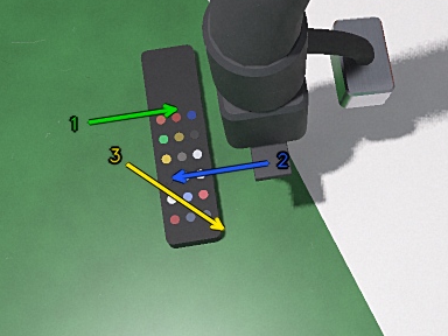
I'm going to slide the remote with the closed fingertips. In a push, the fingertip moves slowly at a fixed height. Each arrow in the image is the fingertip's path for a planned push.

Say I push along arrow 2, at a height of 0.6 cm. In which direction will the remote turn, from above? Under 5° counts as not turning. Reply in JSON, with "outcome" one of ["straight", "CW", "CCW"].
{"outcome": "CW"}
